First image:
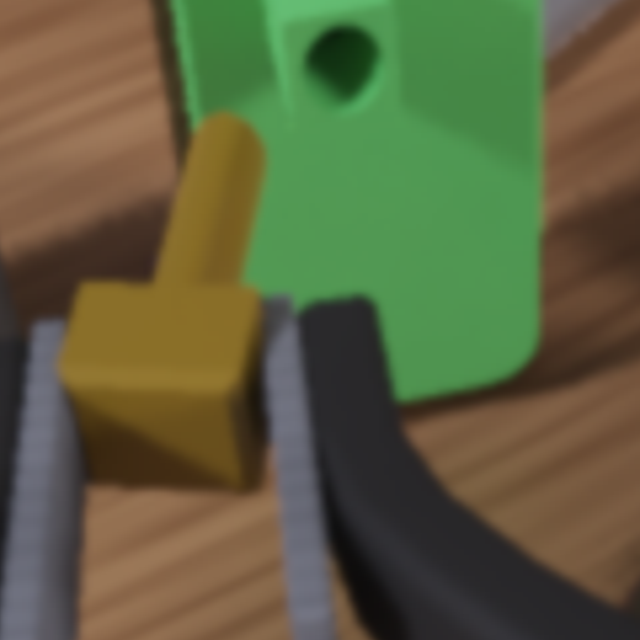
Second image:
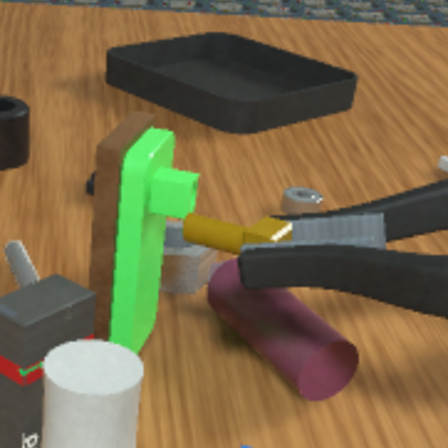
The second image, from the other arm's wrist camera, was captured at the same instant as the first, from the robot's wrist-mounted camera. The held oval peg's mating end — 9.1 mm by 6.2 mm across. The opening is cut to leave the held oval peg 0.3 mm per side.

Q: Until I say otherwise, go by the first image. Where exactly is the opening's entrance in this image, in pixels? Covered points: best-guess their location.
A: (343, 69)
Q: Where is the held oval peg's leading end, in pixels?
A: (231, 152)
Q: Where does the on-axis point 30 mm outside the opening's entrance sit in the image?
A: (425, 343)
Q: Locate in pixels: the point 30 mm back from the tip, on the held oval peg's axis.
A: (163, 421)
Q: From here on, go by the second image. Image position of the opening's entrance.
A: (193, 197)
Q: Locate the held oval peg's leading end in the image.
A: (186, 227)
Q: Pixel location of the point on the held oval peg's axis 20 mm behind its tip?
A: (245, 242)
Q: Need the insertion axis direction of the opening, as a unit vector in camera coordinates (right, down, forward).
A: [-0.94, -0.23, 0.23]
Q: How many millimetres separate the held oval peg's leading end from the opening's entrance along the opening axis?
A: 1.2 mm
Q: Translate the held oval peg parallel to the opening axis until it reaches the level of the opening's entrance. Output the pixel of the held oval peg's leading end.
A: (183, 226)
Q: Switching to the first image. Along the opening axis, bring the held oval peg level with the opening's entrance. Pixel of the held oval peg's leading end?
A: (229, 142)
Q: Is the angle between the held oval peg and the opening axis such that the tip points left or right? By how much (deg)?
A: Right, 16°
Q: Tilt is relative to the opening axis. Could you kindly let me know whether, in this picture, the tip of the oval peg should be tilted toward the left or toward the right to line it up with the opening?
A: The tip should be tilted toward the left.
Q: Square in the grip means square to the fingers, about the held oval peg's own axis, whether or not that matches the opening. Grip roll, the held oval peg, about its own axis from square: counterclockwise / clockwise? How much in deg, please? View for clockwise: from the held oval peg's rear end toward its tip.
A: 0°
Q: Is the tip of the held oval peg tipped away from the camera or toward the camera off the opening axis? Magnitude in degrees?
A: Away, 6°
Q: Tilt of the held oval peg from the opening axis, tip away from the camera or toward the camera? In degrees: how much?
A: Away, 6°
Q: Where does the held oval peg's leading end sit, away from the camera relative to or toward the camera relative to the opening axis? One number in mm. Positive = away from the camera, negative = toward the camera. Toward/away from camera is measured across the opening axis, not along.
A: 4.7
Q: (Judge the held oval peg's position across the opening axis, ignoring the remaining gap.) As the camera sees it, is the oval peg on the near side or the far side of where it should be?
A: the far side
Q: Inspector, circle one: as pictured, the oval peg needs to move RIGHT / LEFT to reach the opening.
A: Right
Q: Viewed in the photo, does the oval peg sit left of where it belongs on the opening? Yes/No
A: Yes
